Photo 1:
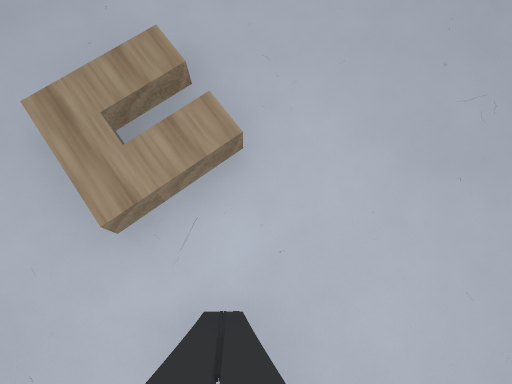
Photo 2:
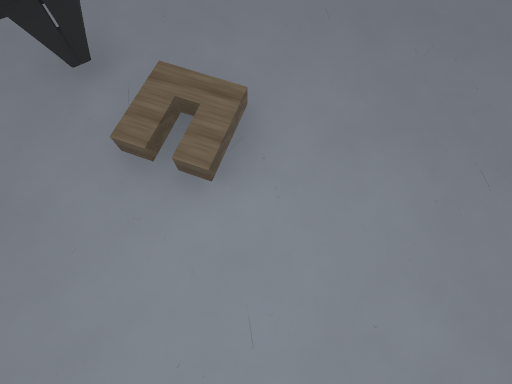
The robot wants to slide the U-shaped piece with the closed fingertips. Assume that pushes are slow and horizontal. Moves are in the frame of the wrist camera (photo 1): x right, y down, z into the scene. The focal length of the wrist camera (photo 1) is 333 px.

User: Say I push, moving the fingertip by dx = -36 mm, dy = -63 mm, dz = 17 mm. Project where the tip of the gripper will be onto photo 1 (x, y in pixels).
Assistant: (150, 168)

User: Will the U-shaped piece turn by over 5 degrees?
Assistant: No

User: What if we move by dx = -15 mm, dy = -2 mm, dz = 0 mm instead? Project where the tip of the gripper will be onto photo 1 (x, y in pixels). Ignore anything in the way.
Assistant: (189, 308)
